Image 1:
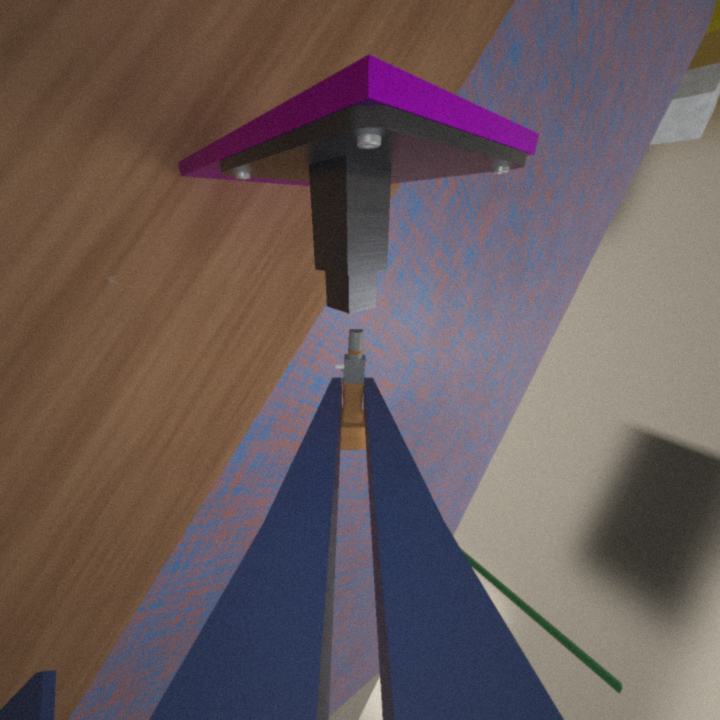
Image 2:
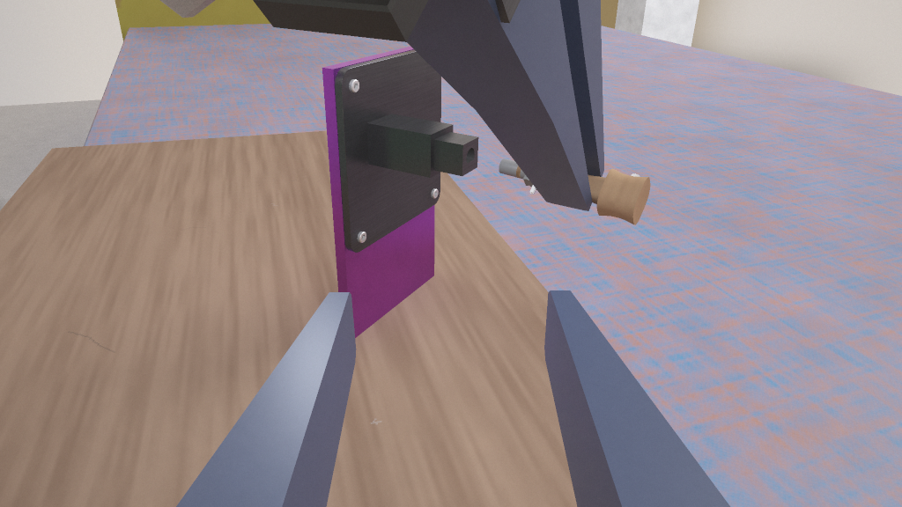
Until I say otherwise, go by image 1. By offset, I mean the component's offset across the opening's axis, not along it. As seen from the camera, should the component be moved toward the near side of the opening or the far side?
near

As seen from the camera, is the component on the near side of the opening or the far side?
far

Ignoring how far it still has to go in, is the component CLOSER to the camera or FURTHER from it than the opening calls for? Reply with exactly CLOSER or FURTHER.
FURTHER

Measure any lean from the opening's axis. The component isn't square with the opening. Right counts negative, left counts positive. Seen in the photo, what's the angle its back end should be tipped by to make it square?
-3.0°

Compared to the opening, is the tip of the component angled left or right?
Right.

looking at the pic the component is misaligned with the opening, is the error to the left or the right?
to the right
